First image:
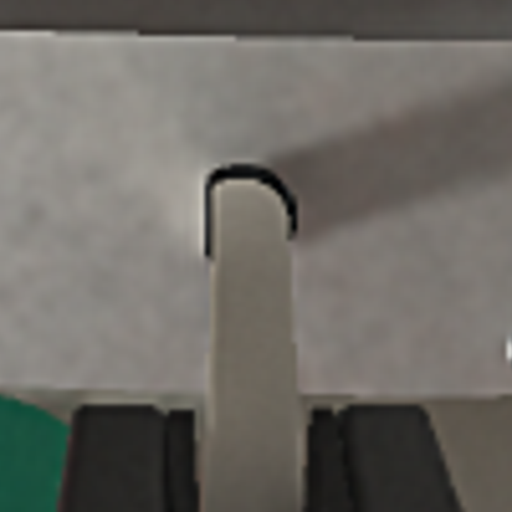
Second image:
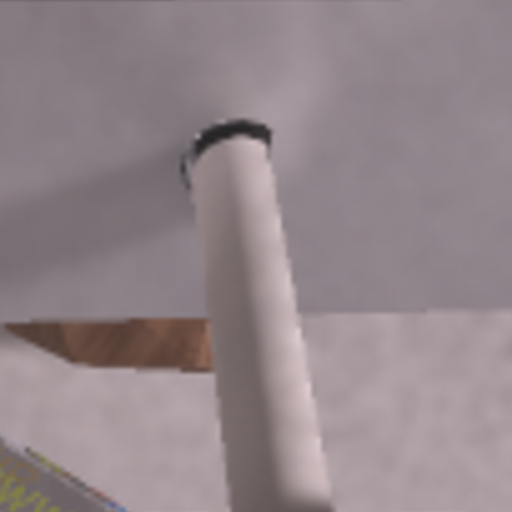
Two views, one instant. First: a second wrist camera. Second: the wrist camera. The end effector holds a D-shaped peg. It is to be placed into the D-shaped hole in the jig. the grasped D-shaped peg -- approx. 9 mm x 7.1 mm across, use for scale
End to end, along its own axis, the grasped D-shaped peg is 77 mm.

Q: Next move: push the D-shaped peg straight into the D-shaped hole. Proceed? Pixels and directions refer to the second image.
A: Yes. It's lined up and straight, so slide it straight in.
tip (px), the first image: (240, 223)
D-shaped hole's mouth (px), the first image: (241, 216)
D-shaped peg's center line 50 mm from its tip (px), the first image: (240, 472)
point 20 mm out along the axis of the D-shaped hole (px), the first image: (242, 301)
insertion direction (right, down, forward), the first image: [0.01, -0.15, 0.99]
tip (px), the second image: (238, 177)
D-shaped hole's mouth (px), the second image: (236, 166)
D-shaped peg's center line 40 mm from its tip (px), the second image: (280, 448)
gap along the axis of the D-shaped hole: 0.19 cm
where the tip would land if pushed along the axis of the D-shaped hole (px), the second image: (237, 167)
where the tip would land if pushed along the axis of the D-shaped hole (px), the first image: (240, 216)

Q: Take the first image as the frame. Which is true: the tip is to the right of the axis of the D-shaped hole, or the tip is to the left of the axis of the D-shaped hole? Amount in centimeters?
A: left, 0.01 cm
